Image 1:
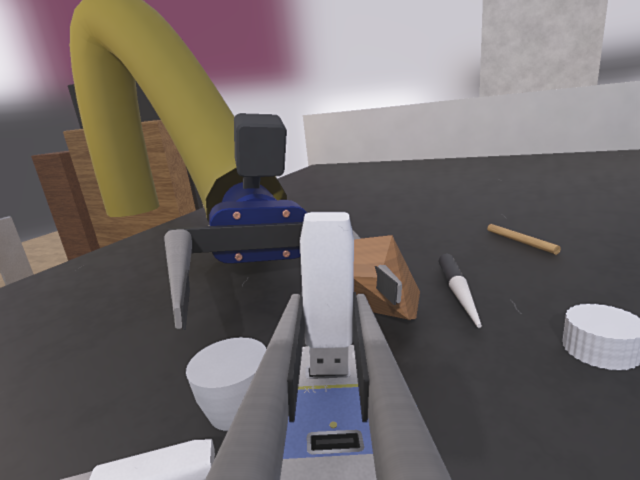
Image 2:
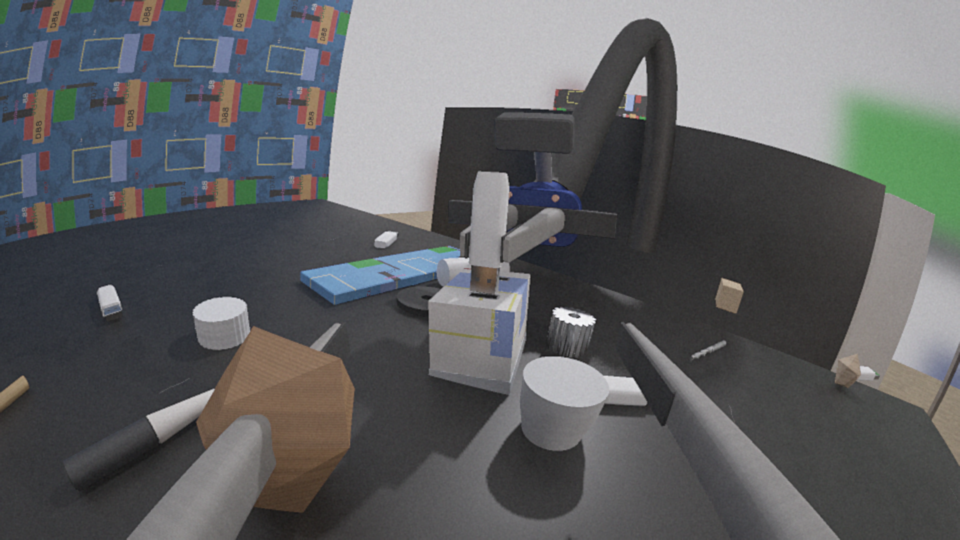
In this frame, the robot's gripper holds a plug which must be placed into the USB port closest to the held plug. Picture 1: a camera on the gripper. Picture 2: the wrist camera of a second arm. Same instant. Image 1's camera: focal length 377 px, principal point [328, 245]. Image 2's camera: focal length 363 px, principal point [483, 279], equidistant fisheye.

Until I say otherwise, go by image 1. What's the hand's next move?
Tilt the plug's rear end 5° away from the viewer, pivoting on its tip. Turn it 4° anticlockwise, as seen from its rear end. Shift the plug 1 mm away from the viewer. Then guide it straight in.
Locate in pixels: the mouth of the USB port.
[327, 371]
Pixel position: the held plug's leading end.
[329, 370]
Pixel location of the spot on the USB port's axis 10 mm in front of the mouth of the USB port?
[327, 344]
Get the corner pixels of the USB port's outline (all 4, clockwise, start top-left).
[308, 367], [346, 365], [347, 375], [308, 377]
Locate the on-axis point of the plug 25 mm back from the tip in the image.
[328, 303]
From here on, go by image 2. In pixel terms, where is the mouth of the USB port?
[483, 295]
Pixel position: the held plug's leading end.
[483, 291]
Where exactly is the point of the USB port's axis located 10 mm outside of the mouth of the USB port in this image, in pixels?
[484, 273]
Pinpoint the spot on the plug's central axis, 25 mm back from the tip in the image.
[487, 235]
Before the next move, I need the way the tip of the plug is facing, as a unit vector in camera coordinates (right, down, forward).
[-0.07, 0.97, 0.23]
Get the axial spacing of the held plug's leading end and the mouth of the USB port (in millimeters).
1 mm
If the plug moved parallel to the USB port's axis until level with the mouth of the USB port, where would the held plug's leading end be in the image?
[483, 294]
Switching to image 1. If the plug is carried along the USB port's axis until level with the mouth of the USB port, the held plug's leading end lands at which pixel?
[329, 373]
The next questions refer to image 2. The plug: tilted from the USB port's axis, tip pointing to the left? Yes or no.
yes
